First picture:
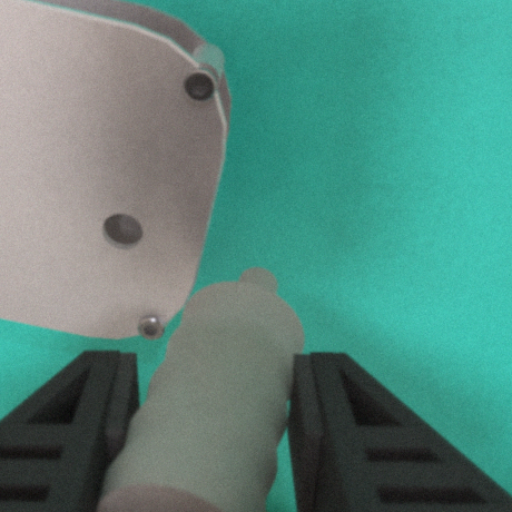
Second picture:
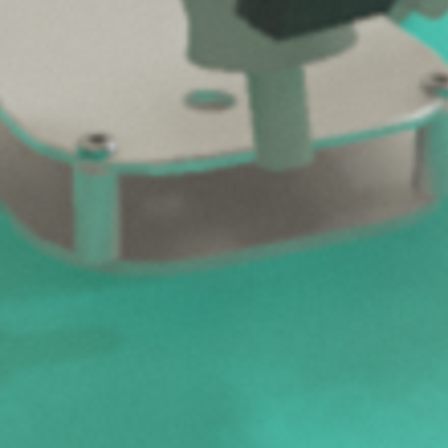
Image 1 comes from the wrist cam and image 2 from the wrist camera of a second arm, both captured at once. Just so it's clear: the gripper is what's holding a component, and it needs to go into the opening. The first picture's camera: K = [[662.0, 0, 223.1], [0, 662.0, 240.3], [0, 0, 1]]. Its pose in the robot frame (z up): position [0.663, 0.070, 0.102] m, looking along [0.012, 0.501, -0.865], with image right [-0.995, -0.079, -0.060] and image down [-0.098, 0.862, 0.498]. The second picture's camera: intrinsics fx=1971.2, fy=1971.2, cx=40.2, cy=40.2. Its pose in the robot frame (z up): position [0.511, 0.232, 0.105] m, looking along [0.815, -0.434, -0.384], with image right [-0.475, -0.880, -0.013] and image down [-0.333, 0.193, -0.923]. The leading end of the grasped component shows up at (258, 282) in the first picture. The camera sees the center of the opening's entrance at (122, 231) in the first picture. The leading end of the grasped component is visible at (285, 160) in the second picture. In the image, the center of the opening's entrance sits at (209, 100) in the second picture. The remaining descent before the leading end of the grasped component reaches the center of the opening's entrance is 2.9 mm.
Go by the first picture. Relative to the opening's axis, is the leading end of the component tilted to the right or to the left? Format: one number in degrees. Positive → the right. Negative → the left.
10
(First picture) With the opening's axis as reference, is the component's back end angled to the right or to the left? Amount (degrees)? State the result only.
Left, 10°
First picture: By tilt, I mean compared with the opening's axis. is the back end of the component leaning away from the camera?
yes
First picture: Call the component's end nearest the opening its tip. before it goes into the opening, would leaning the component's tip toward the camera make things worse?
yes
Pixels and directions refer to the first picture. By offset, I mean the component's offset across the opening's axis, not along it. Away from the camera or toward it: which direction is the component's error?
Away from the camera.
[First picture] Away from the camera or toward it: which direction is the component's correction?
Toward the camera.
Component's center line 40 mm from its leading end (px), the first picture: (184, 503)
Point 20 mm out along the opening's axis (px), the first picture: (92, 308)
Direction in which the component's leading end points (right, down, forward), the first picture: [0.24, -0.52, 0.82]
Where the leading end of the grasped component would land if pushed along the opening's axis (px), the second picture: (284, 185)
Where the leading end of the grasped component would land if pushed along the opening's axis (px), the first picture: (259, 272)
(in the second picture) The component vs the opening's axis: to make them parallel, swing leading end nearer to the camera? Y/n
No
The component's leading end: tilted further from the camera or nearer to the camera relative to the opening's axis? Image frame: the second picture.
Nearer
